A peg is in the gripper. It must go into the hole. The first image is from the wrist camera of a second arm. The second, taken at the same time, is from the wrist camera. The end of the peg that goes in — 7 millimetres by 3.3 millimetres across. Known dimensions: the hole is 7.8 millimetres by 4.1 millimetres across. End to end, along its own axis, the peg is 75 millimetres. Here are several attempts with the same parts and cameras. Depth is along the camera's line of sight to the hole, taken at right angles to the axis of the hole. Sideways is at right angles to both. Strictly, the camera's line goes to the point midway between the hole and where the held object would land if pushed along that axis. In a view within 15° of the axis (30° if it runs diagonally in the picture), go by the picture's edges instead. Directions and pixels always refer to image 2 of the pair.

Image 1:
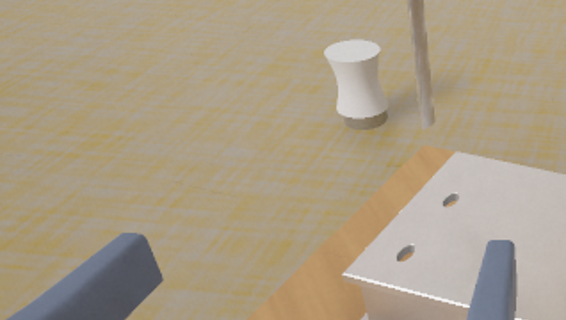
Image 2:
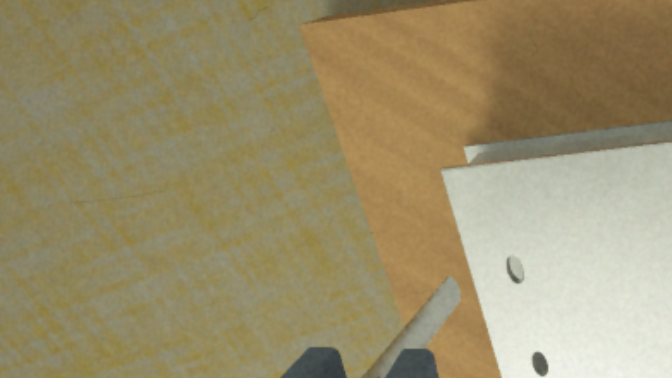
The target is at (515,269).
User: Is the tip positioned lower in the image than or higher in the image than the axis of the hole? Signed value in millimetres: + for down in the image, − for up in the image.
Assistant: -4.6
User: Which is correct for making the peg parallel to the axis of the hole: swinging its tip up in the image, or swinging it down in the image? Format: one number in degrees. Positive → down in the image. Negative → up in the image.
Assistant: -3
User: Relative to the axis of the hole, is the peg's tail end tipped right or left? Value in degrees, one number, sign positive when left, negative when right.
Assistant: 0
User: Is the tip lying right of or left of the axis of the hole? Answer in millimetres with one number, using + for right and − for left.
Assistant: -8.8

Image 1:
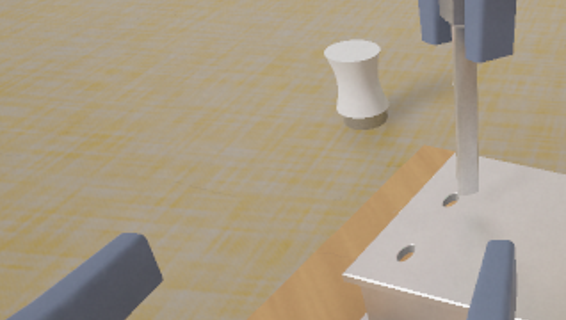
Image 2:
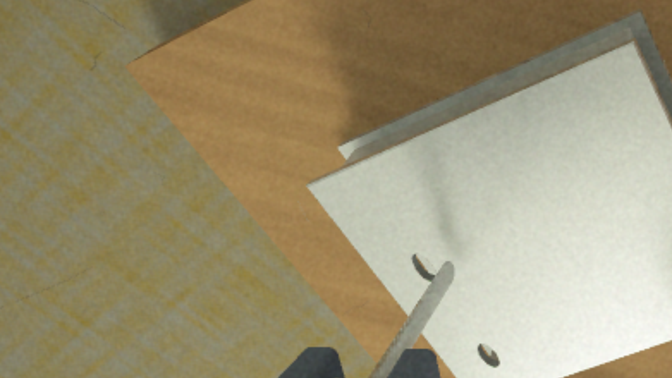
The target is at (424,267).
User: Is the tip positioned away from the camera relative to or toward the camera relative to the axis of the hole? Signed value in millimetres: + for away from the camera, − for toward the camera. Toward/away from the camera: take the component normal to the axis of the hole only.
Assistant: -5.1
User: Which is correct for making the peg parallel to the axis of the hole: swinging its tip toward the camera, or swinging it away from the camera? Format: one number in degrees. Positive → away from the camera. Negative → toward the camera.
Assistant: -4
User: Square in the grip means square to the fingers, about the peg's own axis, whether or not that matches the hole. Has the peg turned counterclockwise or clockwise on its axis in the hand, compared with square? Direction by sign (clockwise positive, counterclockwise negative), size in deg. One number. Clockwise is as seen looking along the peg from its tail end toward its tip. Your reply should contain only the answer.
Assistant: 18
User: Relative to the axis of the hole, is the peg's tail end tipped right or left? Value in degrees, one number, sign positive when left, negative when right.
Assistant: 4
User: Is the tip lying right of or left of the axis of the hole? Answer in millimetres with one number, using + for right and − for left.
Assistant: 5.2
